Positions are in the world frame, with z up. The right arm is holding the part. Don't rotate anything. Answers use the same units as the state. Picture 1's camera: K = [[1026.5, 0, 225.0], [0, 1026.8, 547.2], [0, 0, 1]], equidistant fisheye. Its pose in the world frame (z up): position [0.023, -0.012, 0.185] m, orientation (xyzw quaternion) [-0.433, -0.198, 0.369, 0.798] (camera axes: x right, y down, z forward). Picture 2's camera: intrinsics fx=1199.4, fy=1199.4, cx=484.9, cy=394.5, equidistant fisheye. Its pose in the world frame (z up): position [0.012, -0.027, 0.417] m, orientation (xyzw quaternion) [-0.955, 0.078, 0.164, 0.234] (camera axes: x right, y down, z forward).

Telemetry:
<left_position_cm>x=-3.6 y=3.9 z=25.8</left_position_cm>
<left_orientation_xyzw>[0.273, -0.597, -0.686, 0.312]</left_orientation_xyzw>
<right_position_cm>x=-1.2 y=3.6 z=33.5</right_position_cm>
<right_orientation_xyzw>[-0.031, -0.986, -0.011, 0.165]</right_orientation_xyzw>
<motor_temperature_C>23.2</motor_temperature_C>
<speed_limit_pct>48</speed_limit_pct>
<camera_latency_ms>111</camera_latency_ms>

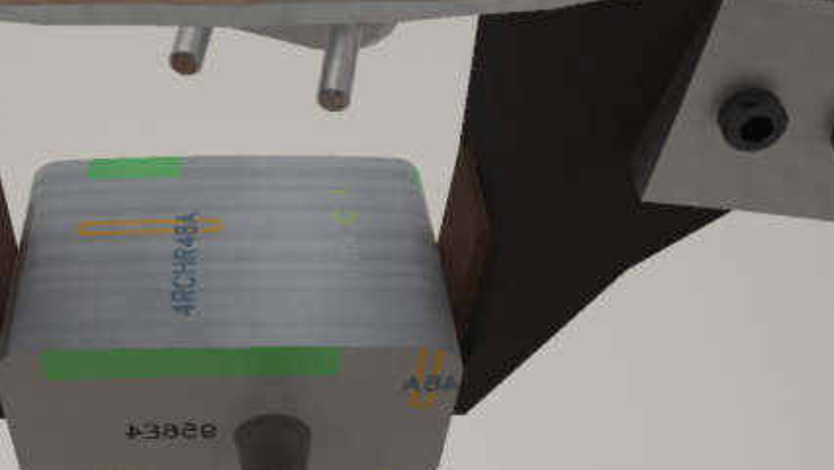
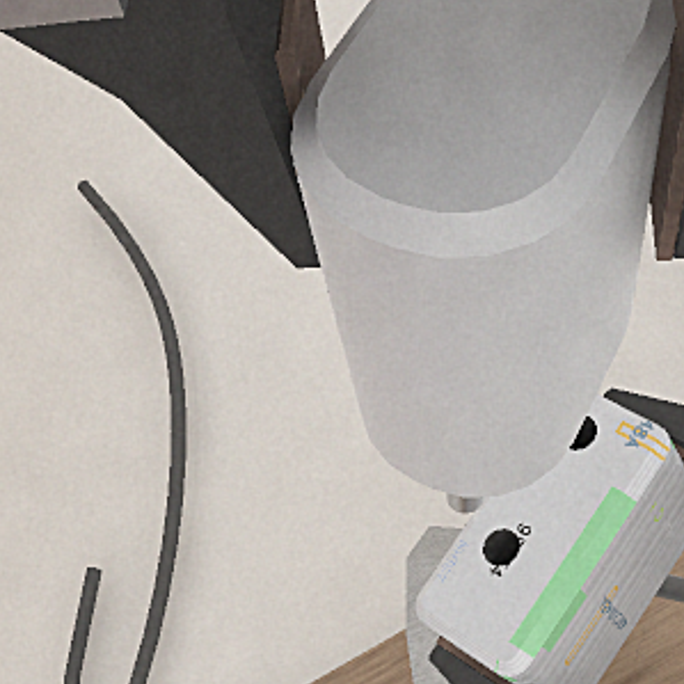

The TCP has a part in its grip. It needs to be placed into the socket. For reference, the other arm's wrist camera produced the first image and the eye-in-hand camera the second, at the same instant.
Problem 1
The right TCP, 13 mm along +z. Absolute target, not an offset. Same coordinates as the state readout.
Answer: x=-1.2 y=3.6 z=34.8
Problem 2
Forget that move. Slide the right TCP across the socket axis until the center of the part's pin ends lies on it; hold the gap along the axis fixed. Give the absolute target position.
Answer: x=-1.5 y=3.9 z=33.5
